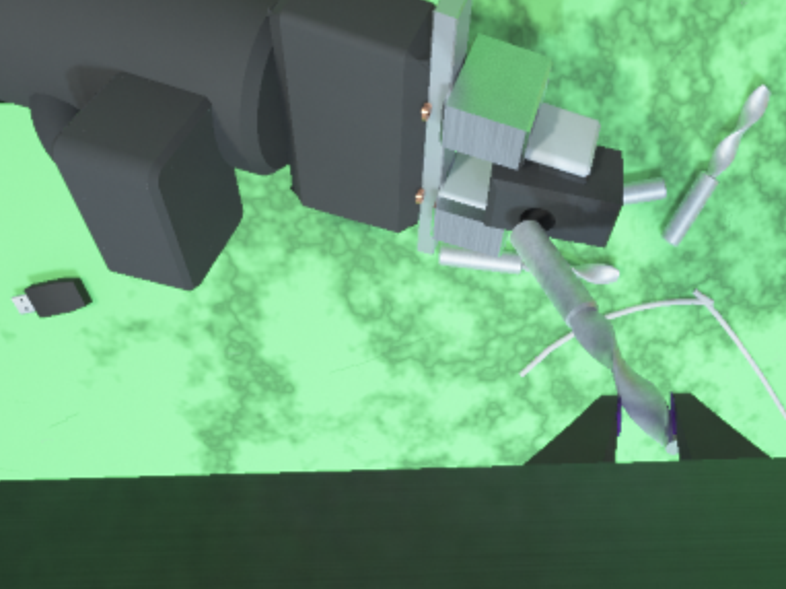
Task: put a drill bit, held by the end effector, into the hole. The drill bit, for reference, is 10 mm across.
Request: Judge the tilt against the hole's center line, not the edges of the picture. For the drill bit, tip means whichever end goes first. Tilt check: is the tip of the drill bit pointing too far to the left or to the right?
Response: left

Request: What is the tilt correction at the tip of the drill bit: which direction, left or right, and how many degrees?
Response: Right, 30°

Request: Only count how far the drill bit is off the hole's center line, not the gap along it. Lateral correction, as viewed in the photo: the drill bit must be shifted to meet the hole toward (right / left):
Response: Right

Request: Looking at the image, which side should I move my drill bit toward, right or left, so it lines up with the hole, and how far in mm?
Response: Right, 3.6 mm

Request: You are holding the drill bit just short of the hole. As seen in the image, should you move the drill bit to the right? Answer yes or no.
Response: Yes

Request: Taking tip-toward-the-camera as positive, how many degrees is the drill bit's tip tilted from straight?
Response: -8 degrees

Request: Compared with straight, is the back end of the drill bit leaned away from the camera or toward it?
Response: Toward the camera
